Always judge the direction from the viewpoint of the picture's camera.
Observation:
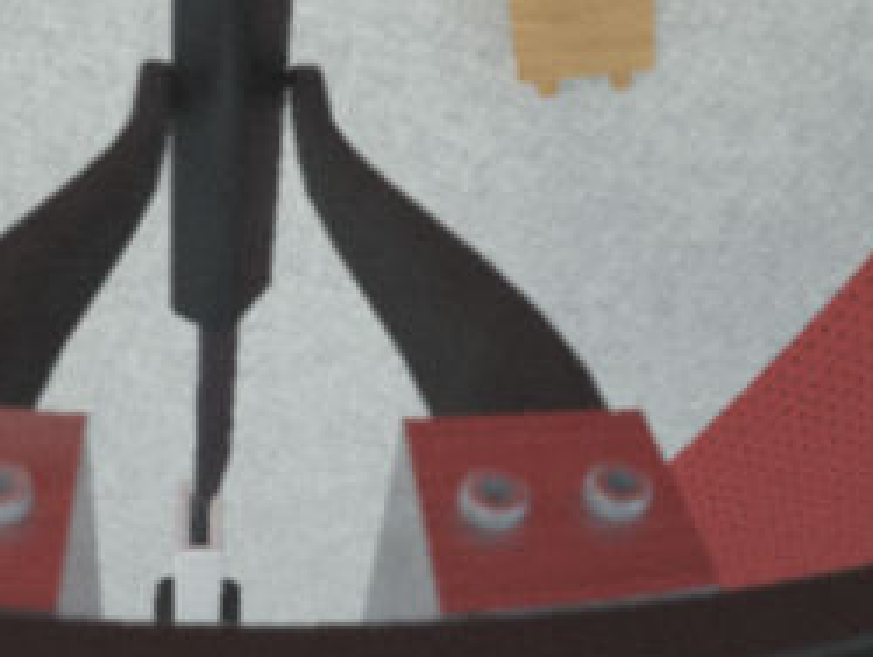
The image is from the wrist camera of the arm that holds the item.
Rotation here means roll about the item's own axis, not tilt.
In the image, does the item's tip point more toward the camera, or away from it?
Away
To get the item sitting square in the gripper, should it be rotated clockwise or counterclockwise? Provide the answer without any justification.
Counterclockwise
